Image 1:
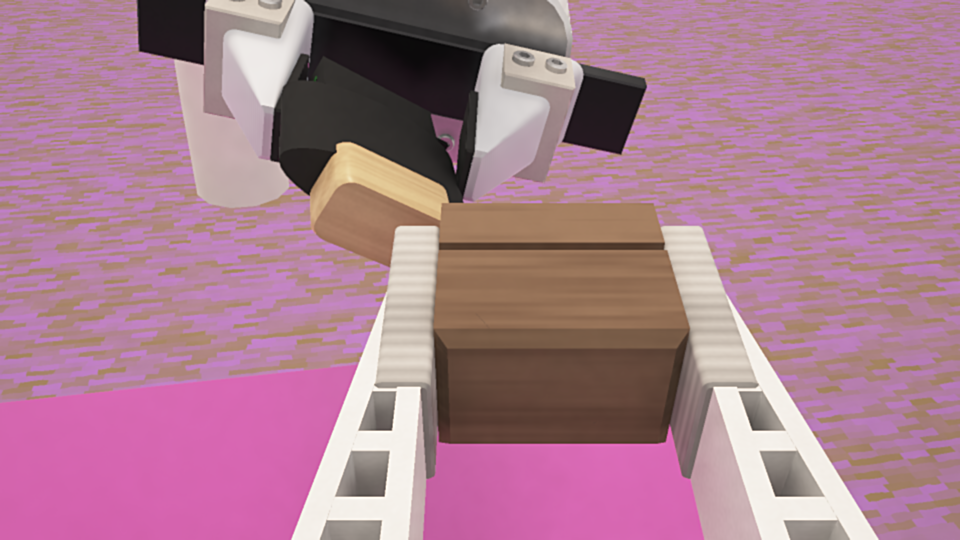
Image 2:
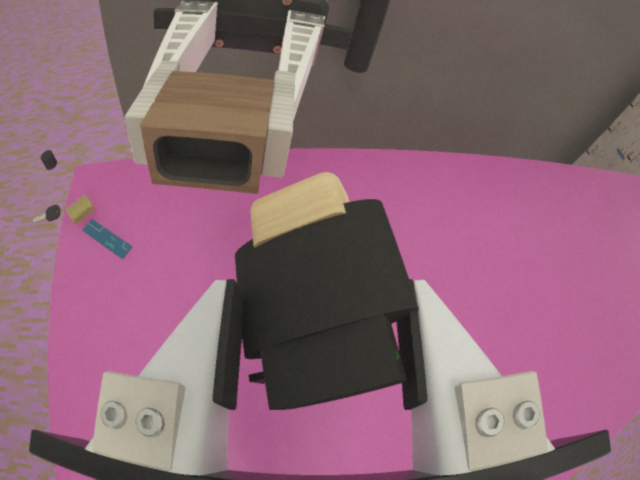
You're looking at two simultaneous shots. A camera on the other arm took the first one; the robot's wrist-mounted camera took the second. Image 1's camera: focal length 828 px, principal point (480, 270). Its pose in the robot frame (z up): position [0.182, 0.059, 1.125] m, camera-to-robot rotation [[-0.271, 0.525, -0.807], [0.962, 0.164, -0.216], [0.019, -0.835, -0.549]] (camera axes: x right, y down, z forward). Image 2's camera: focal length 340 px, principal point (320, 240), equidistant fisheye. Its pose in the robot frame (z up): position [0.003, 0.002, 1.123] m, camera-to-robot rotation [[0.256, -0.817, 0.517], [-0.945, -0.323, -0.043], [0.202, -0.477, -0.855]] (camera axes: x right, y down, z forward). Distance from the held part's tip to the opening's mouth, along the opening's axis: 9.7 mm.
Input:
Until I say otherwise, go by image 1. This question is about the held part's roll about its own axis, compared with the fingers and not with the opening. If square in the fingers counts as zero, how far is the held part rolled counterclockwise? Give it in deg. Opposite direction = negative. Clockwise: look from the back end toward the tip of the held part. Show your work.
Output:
Across its tip, its midline runs from (325, 205) to (440, 255)
Square in the fingers, that would run from (317, 225) to (449, 237)
So it's rolled about 21° counterclockwise
=> 21
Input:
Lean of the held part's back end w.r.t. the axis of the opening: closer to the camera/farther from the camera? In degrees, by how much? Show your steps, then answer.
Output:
Tip at (384, 231)
50 mm back along its center line: (368, 108)
If it were straight, that would be at (404, 105)
The difference has a component of 2.4 px farther from the camera
At about 3.88 px/mm, that's 2.4 / 3.88 = 0.6 mm
Its back end leans asin(0.6 / 50) = 1° that way, so its tip points closer to the camera
=> farther, 1°
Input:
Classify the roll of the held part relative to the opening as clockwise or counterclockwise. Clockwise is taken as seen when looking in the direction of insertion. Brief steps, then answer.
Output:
Across its tip, its midline runs from (325, 205) to (440, 255)
Matched to the opening, that would run from (318, 237) to (450, 225)
So it's rolled about 34° counterclockwise
=> counterclockwise
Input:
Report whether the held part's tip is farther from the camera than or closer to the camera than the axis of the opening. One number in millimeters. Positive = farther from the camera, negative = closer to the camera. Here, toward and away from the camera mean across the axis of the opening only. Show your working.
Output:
Image 1: tip at (384, 231), opening at (543, 258)
Image 2: tip at (298, 200), opening at (201, 162)
Let g be the gap along the axis, d the offset away from image 1's camera, and s the offset to the right in image 1
s ≈ -28.9 mm
In image 1 it looks 7.9 mm out along the axis: 0.61 g - 0.78 d - 0.13 s = 7.9
In image 2 it looks 2.7 mm out along the axis: 0.71 g + 0.68 d + 0.2 s = 2.7
Solving: g = 9.7 mm, d = 2.3 mm
=> 2.3
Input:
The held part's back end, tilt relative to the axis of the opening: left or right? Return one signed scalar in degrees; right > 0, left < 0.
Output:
-9
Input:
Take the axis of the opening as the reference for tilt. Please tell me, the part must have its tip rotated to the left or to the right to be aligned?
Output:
To the left.
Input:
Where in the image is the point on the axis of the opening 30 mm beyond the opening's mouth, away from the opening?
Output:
(535, 168)
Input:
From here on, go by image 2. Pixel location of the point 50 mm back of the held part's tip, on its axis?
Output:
(336, 383)
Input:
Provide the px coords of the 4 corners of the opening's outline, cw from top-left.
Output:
(154, 137), (249, 145), (246, 185), (161, 177)
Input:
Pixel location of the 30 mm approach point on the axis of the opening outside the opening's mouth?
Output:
(179, 249)
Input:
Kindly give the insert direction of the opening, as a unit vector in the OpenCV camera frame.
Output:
[-0.03, -0.83, 0.56]
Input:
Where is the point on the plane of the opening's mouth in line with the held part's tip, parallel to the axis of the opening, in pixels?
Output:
(298, 175)
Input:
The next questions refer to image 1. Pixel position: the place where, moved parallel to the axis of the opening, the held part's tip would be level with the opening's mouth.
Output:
(380, 263)
